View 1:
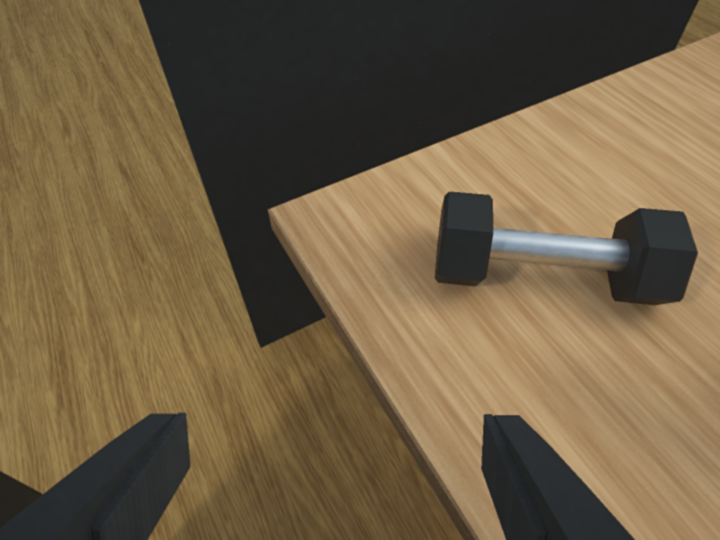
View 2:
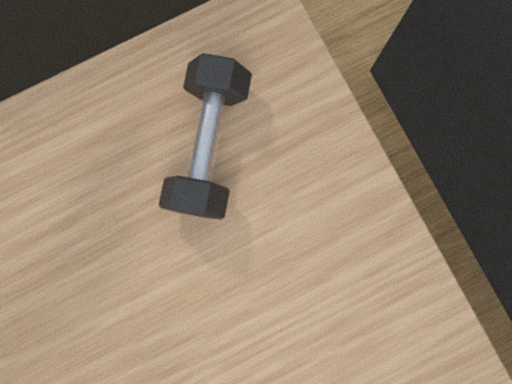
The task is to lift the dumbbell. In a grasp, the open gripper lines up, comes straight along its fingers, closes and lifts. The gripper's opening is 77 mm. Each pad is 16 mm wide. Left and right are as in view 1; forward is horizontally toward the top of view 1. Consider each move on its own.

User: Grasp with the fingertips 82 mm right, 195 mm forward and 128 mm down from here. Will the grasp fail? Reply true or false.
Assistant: true

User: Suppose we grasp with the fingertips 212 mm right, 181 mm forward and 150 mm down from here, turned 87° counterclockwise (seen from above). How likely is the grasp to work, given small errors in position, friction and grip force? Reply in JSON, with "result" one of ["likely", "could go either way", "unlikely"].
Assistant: {"result": "unlikely"}

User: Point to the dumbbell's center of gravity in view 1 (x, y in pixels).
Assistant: [553, 249]

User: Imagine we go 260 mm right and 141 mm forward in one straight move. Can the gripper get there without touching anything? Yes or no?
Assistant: Yes
